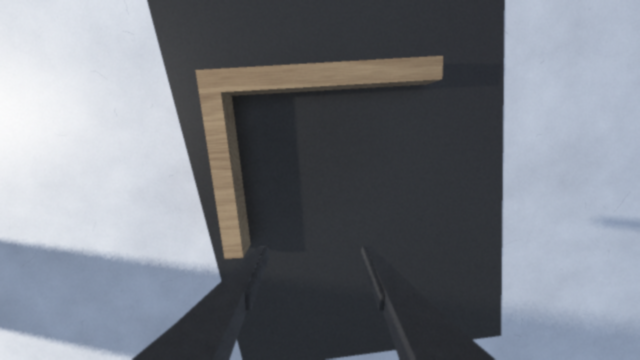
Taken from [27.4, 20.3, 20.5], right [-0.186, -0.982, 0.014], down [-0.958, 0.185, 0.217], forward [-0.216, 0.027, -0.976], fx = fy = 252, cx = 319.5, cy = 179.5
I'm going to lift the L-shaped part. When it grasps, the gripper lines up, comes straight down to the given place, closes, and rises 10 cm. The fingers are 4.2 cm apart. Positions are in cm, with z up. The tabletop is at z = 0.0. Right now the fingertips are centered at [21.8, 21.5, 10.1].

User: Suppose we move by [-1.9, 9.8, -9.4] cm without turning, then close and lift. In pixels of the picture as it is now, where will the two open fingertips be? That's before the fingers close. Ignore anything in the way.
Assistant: [181, 237] and [231, 237]

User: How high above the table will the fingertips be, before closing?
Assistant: 0.6 cm

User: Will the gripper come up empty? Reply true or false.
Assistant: true

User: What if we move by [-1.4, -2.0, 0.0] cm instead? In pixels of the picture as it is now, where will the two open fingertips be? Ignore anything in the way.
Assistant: [319, 270] and [409, 270]

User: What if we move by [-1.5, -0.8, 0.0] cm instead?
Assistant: [293, 277] and [382, 277]

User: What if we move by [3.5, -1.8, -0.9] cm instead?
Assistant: [292, 165] and [384, 166]

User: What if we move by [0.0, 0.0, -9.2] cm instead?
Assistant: [289, 195] and [341, 195]

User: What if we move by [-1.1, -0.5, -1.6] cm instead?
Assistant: [288, 253] and [368, 253]

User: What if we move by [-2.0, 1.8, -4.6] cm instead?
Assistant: [261, 248] and [325, 248]

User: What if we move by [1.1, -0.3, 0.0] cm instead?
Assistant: [270, 227] and [364, 227]

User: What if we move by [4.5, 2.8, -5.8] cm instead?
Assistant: [227, 151] and [293, 152]
